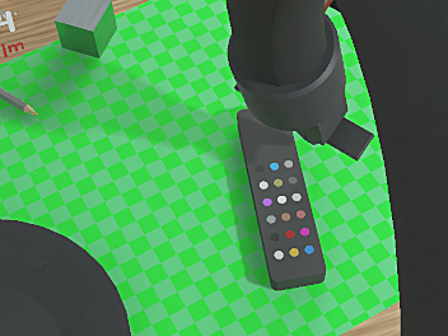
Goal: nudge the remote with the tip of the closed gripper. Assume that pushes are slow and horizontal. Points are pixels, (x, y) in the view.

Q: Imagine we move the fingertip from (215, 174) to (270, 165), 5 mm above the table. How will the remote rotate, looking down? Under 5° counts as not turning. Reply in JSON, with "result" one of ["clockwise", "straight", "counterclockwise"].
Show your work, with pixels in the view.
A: In the view, it goes mostly right.
The center of mass is at (279, 192).
The push's line passes above the center of mass.
Pushing right, above the center of mass, turns it clockwise.
Answer: {"result": "clockwise"}
